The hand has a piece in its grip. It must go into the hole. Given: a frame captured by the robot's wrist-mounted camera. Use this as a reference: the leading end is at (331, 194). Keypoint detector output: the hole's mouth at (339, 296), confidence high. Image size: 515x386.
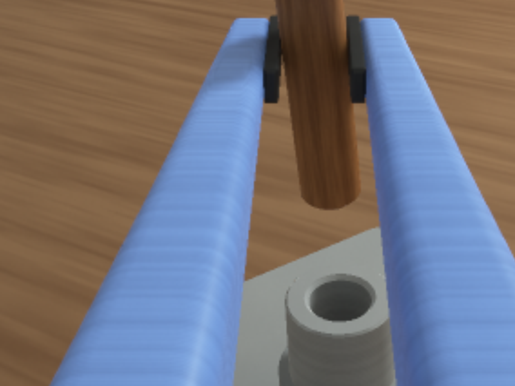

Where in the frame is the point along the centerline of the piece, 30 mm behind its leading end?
(313, 34)
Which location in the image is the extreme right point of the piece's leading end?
(355, 192)
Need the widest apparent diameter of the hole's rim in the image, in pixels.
63 px
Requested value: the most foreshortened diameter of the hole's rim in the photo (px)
42 px
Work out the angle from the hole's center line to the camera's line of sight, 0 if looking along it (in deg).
51 degrees
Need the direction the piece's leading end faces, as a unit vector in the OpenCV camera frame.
[0.10, 0.89, 0.45]
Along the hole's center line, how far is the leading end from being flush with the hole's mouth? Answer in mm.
24.5 mm
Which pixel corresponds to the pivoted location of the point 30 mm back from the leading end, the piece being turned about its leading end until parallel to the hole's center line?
(324, 26)
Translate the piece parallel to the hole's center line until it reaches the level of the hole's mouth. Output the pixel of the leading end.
(336, 315)
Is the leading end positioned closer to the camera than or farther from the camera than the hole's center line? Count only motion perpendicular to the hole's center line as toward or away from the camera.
closer
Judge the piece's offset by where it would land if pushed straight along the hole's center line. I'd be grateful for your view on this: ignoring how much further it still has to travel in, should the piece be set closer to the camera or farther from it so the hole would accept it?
farther
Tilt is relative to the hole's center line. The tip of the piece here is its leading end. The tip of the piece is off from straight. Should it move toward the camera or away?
toward
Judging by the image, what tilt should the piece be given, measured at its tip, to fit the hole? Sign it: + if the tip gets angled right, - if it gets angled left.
-3°
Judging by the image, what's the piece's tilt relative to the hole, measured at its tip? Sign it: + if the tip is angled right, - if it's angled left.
3°
